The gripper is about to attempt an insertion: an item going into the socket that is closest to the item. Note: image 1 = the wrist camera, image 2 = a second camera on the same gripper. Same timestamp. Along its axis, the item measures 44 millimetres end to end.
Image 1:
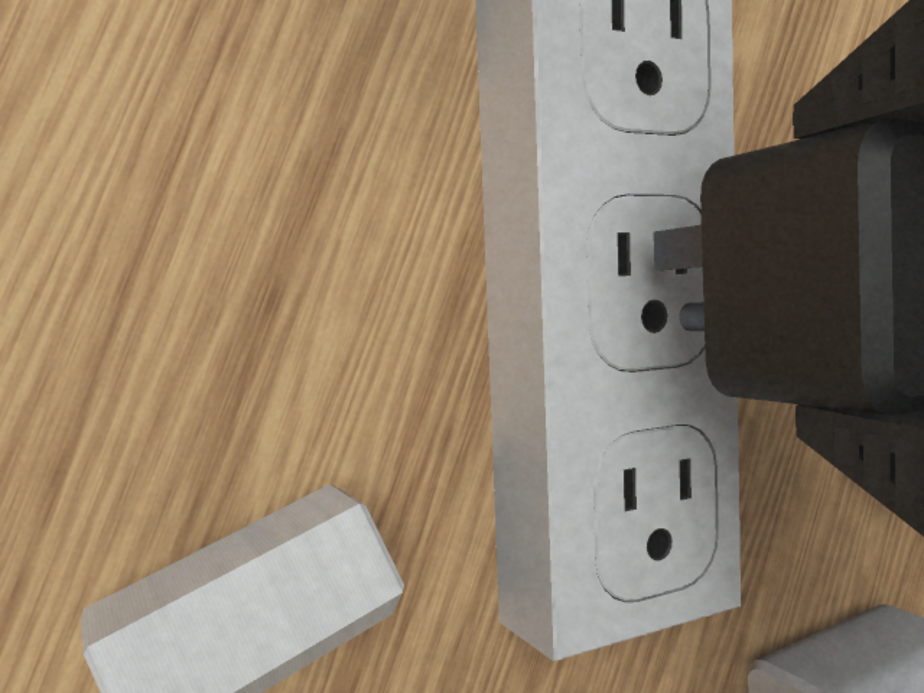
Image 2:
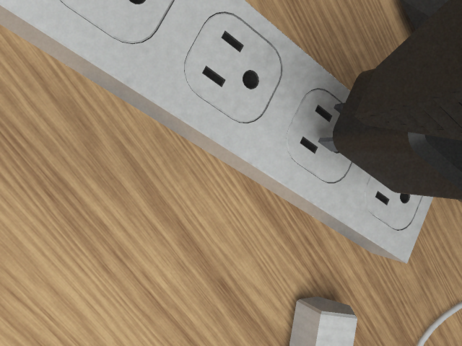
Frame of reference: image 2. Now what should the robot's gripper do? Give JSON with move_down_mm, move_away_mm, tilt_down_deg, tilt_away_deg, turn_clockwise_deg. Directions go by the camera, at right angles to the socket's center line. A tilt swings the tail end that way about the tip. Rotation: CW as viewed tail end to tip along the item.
{"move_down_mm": 0.0, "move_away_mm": 0.0, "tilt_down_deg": 1, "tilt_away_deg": 1, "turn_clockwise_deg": 0}
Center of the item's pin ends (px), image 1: [686, 281]
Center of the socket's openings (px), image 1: [653, 282]
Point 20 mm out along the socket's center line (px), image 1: [740, 279]
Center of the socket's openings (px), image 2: [326, 136]
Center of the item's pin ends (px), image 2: [342, 135]
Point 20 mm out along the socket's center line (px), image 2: [369, 134]
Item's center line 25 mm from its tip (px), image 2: [405, 132]
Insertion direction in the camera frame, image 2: [-0.46, -0.05, 0.89]
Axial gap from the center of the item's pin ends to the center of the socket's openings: 8 mm
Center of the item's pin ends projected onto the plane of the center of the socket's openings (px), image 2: [326, 136]
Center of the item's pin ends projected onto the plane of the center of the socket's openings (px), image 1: [653, 282]
